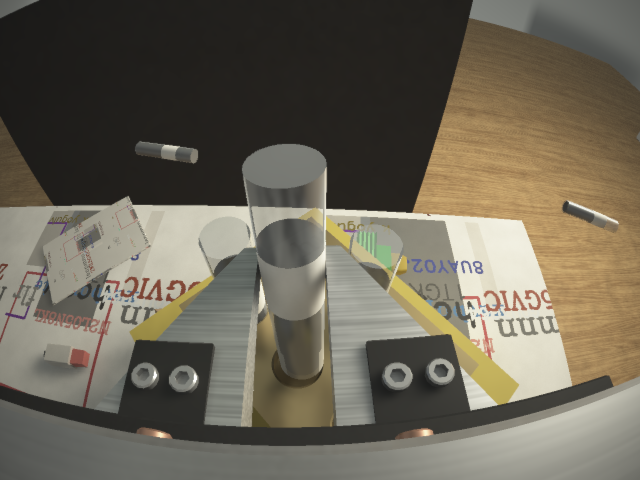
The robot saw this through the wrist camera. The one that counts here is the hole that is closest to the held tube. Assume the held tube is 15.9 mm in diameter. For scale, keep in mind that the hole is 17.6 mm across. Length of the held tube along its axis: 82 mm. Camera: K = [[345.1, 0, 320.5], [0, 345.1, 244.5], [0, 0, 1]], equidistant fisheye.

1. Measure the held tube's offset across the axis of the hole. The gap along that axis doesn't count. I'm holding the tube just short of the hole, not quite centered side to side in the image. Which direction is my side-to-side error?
Rightward.
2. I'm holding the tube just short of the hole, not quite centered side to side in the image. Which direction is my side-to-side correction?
Leftward.
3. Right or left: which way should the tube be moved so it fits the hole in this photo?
left
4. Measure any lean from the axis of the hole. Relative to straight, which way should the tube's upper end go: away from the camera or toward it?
Its upper end should go toward the camera.
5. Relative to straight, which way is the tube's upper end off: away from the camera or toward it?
Its upper end is off away from the camera.
